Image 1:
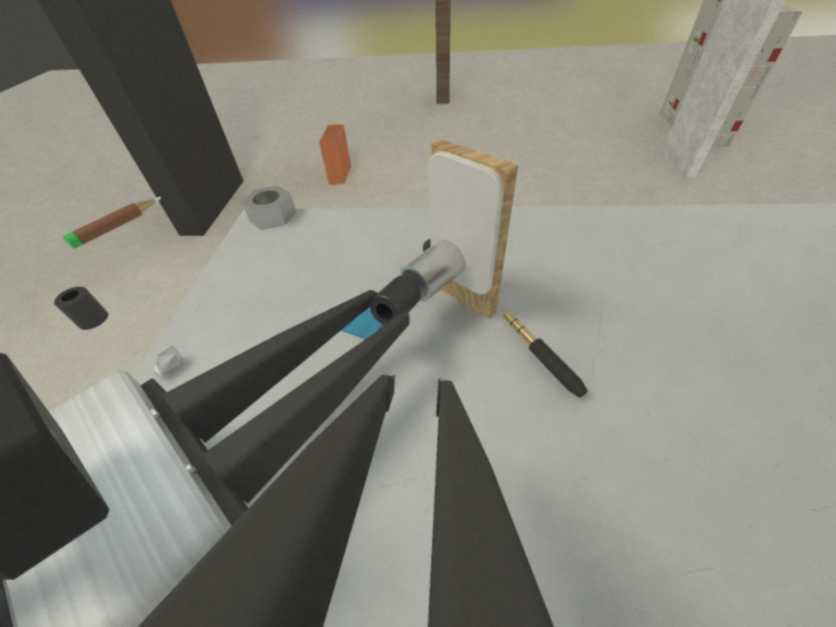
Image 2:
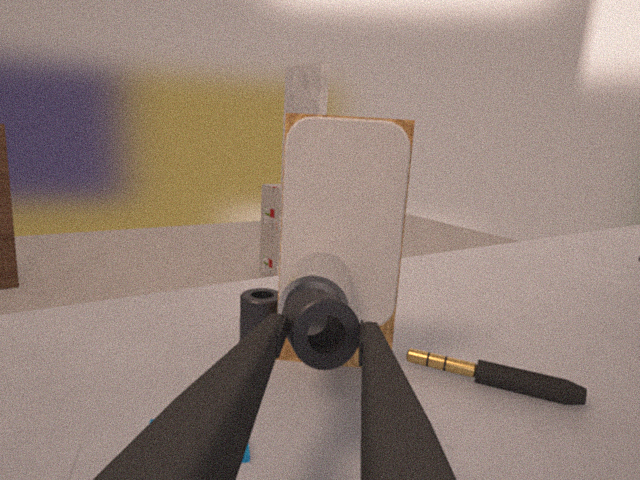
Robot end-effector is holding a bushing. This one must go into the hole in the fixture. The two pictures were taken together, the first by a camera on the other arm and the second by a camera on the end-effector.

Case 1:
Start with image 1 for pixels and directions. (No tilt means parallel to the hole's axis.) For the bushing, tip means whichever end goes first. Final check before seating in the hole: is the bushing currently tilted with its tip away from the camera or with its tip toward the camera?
It is tilted with its tip 19° away from the camera.
